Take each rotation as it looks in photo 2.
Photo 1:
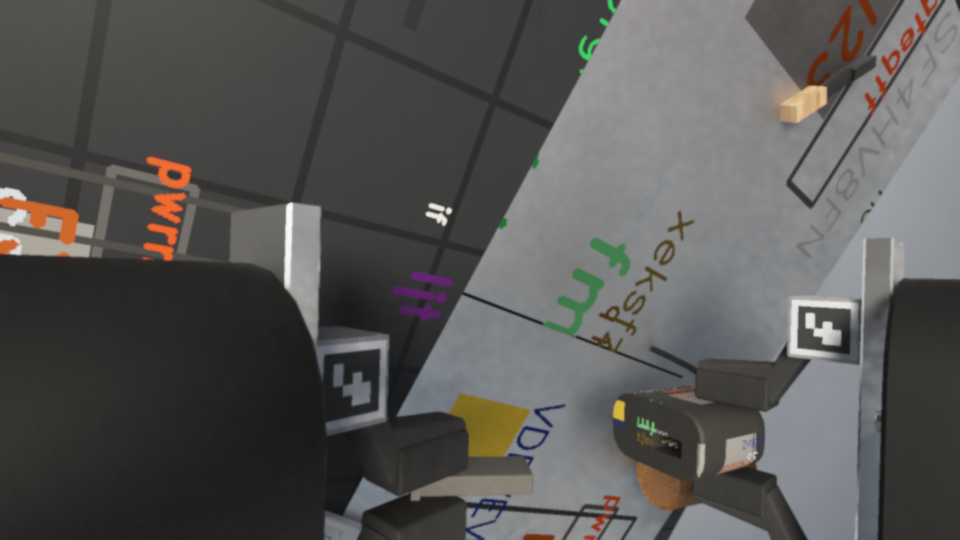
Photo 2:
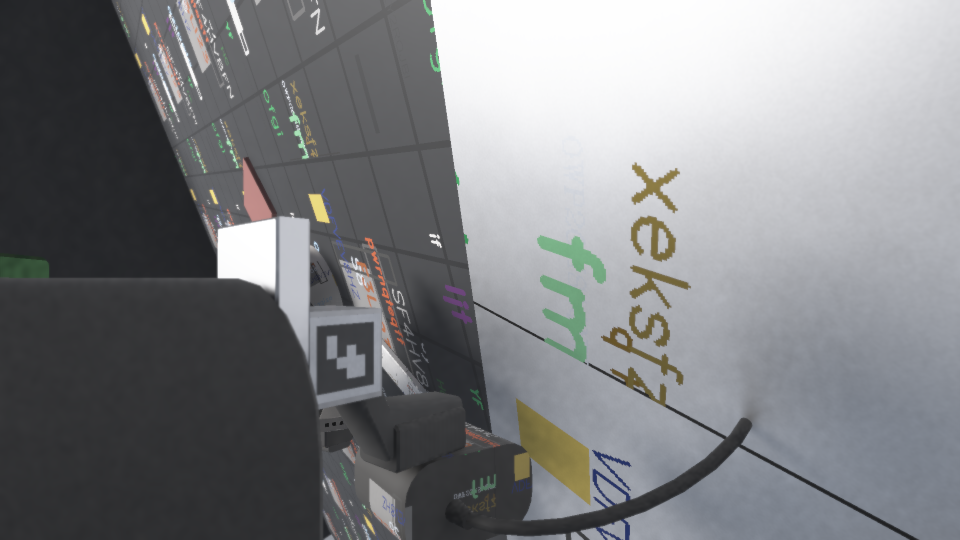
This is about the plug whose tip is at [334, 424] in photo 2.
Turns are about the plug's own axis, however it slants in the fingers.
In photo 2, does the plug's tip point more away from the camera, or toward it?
Toward
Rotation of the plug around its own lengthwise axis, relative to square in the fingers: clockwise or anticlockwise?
Anticlockwise
